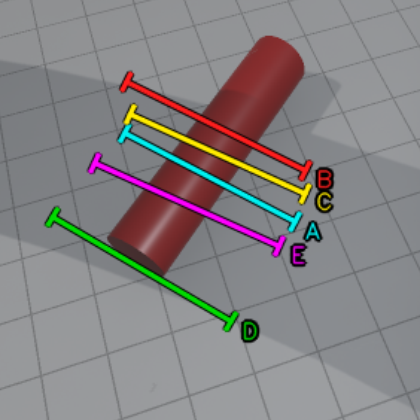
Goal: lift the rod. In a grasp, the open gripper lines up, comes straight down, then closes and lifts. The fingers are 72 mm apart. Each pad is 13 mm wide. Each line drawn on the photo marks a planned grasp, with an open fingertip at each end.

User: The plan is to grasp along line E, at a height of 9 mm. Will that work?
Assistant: Yes
